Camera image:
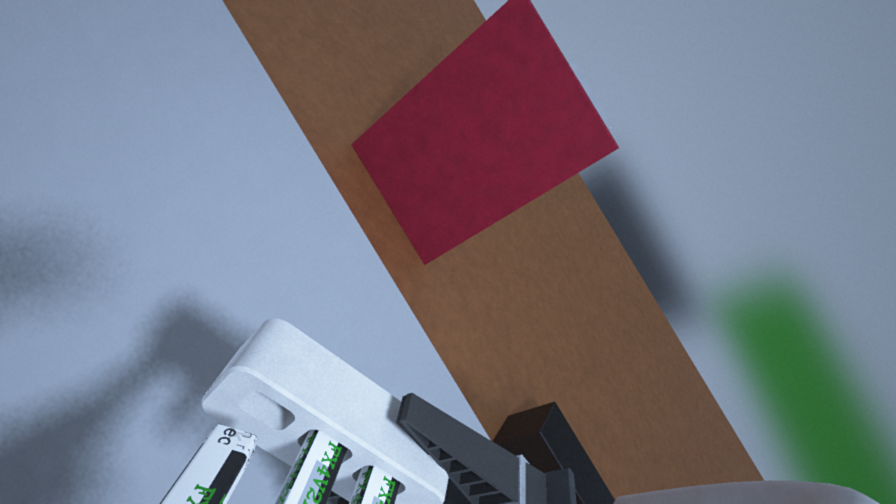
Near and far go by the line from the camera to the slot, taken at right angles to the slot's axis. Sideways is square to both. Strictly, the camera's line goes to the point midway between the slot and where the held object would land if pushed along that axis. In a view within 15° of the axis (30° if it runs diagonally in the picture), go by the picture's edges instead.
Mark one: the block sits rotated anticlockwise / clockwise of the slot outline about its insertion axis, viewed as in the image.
anticlockwise

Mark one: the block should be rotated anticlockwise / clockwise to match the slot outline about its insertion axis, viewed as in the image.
clockwise

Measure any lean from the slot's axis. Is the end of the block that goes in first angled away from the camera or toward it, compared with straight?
away

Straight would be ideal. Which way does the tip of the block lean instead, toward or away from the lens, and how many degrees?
Away from the lens, 18°

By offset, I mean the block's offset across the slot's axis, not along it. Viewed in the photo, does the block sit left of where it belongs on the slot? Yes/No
Yes

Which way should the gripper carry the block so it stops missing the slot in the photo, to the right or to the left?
It should carry it to the right.

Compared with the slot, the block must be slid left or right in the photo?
Right
